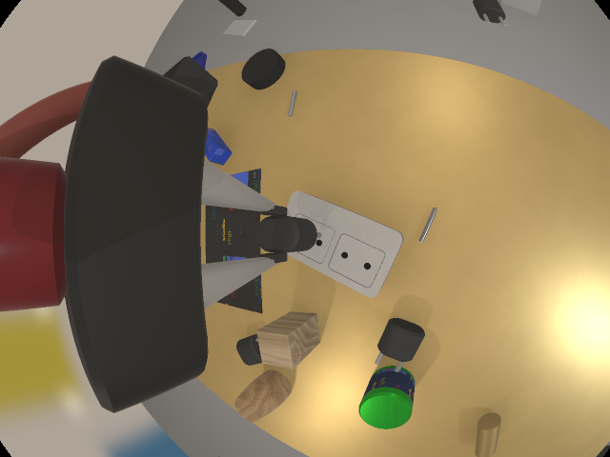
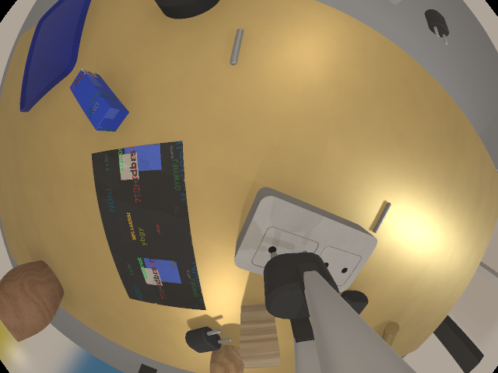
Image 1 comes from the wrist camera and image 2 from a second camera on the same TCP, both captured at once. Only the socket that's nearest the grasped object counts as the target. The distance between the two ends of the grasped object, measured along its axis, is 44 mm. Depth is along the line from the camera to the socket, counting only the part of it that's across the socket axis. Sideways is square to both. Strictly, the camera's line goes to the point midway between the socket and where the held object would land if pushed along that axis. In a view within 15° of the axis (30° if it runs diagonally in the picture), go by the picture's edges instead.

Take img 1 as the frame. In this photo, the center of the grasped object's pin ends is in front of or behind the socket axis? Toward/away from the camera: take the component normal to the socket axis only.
In front
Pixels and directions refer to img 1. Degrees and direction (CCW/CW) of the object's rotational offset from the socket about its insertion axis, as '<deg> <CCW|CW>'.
23 CCW
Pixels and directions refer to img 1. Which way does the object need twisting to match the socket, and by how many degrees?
Clockwise, 23°
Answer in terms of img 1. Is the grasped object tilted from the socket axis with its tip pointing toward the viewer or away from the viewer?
Toward
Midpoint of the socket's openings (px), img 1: (308, 237)
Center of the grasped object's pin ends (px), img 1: (308, 235)
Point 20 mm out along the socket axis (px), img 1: (296, 238)
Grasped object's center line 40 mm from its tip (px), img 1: (278, 234)
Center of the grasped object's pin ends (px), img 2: (289, 254)
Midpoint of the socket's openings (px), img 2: (285, 254)
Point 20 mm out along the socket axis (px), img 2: (292, 272)
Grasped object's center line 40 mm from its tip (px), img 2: (302, 298)
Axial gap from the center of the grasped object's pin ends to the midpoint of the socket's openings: 4 mm
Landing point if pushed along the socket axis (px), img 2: (287, 250)
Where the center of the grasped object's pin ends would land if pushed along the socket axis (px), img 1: (310, 235)
